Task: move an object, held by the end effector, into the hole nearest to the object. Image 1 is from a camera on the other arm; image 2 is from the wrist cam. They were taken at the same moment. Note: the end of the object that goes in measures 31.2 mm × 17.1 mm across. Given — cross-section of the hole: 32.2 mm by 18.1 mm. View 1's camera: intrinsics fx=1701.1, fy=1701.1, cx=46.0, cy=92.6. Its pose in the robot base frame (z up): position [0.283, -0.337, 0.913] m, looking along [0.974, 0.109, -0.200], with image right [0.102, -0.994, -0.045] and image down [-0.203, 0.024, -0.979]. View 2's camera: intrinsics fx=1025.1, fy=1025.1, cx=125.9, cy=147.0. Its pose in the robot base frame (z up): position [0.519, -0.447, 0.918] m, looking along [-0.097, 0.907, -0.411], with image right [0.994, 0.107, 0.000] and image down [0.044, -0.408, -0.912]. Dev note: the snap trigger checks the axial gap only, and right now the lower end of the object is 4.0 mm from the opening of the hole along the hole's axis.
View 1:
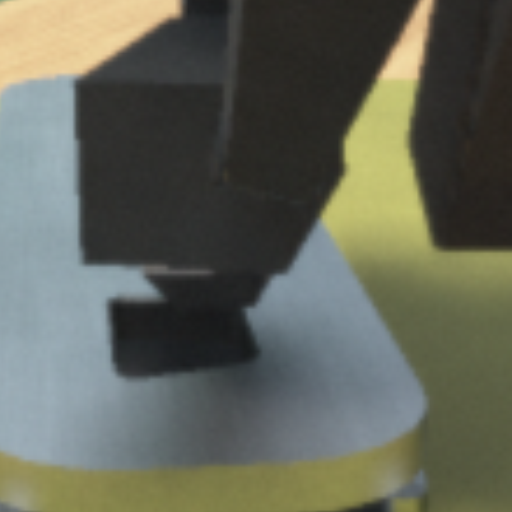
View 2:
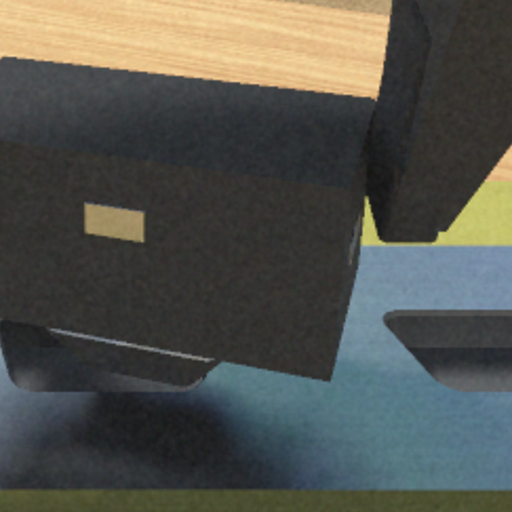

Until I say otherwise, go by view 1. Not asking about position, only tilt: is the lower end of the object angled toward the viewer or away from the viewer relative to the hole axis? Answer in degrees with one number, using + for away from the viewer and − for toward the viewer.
0

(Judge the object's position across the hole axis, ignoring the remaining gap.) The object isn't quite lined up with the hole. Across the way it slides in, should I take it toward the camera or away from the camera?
toward

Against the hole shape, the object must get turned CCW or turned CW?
CCW

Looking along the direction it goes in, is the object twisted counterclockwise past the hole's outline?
No.

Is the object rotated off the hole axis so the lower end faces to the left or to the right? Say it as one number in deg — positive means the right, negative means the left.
0

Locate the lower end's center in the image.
(225, 289)

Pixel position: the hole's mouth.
(180, 332)

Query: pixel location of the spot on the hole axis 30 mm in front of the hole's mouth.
(174, 117)

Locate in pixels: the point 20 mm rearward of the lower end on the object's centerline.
(222, 149)

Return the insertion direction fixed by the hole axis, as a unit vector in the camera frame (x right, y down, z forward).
[0.05, 0.98, 0.20]

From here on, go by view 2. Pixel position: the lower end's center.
(147, 353)

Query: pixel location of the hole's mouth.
(108, 348)

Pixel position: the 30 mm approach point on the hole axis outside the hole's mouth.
(106, 152)

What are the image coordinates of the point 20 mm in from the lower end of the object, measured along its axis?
(149, 219)

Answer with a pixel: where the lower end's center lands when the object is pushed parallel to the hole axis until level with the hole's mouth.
(147, 378)

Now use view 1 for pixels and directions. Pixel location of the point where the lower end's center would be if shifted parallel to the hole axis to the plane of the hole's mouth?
(226, 317)

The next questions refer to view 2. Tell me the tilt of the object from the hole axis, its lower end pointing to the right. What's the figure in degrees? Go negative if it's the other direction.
0

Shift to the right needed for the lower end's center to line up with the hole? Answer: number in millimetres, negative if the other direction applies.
-5

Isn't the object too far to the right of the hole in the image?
Yes
